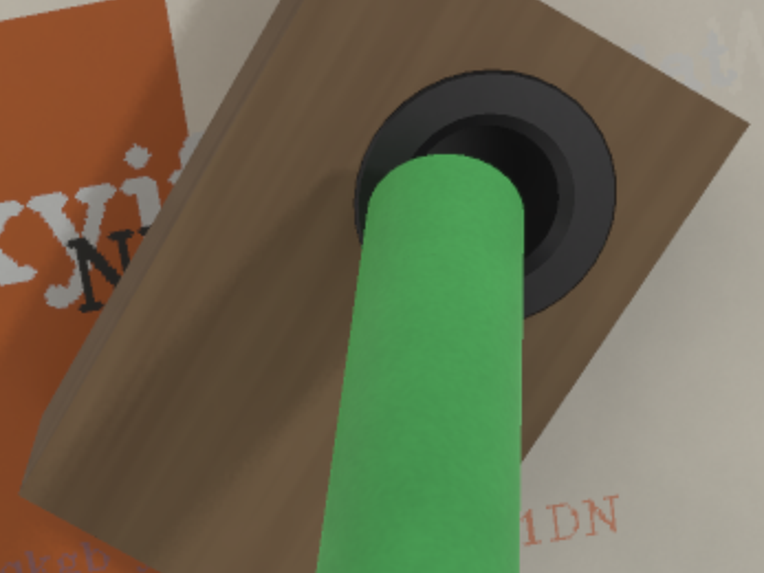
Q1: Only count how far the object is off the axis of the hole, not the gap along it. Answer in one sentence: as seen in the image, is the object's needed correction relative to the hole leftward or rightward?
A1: Its needed correction is rightward.

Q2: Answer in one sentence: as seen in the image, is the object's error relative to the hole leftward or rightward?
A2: Its error is leftward.

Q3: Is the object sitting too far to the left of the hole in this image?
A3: Yes

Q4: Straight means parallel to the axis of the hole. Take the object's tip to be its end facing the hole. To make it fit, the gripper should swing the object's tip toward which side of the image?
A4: Left

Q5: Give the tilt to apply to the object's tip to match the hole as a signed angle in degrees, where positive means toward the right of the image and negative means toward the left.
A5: -10°

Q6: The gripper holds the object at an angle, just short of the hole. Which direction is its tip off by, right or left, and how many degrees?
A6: Right, 10 degrees

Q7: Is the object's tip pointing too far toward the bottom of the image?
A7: No
